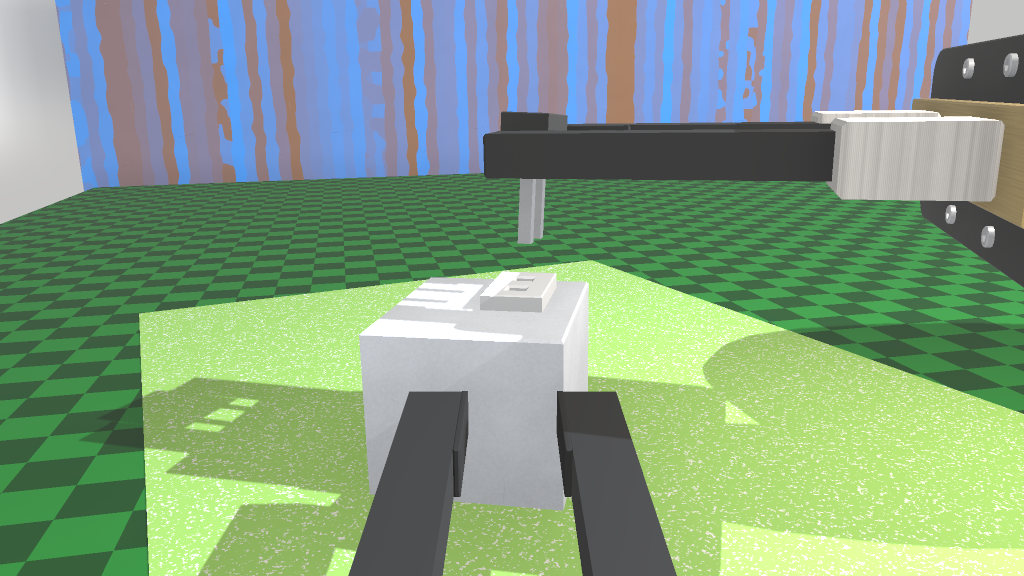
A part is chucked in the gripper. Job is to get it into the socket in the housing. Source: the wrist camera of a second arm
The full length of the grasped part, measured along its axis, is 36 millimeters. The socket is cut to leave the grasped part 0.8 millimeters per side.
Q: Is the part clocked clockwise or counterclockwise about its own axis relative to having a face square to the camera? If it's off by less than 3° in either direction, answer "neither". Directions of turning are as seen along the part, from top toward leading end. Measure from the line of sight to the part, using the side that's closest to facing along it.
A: clockwise
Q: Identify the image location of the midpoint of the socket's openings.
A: (520, 283)
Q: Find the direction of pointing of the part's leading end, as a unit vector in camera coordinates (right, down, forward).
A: [-0.04, 0.98, 0.21]
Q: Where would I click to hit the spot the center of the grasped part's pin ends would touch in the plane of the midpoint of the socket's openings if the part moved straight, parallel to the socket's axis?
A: (531, 285)
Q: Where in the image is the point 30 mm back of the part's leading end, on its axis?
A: (535, 134)
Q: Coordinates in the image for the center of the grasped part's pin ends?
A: (530, 240)
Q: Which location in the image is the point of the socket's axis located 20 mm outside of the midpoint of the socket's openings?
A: (519, 216)
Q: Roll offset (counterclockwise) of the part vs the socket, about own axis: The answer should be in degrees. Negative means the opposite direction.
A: -4.5
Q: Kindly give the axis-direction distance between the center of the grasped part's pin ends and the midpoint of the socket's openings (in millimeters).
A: 13.5 mm
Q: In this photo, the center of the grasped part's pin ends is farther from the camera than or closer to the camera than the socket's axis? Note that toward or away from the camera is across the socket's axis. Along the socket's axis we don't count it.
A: closer
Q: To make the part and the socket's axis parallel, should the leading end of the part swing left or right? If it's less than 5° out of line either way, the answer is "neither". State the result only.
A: neither
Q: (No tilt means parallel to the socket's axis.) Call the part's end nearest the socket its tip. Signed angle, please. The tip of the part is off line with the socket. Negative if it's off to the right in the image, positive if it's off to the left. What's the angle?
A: 3.0°
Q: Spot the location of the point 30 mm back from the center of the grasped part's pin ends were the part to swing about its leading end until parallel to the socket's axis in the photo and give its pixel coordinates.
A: (529, 134)
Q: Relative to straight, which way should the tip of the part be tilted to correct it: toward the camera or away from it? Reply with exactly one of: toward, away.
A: away
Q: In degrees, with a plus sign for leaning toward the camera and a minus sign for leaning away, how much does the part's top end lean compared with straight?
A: -2.5°
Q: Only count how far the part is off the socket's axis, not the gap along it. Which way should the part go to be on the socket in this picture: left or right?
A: left
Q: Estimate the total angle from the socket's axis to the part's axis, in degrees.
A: 3.9°
